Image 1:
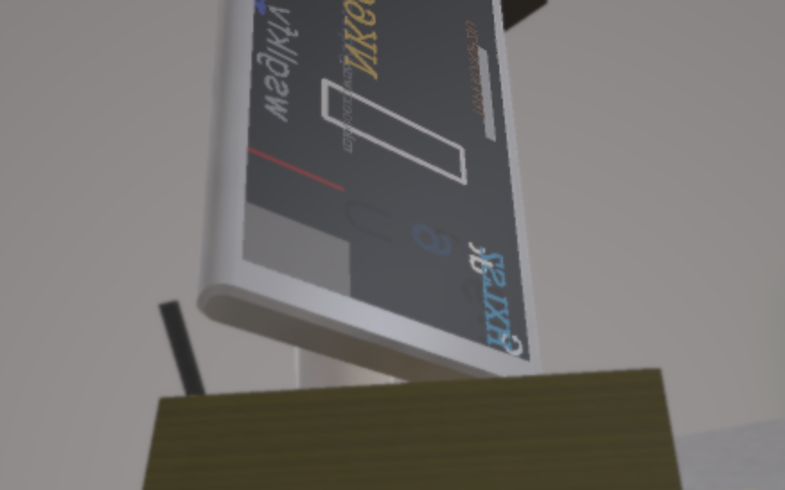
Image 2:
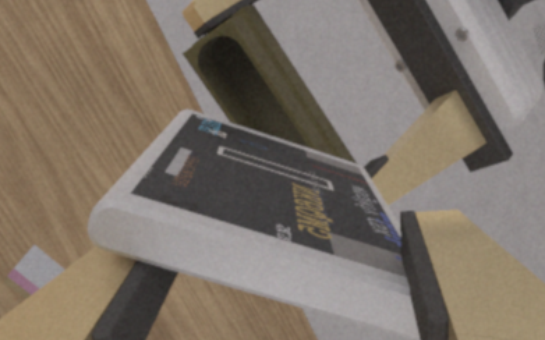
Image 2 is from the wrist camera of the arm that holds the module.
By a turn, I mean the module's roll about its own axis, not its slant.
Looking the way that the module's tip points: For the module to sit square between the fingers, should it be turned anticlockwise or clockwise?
anticlockwise
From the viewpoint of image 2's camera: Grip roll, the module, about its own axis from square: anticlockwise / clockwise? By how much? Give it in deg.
23° clockwise
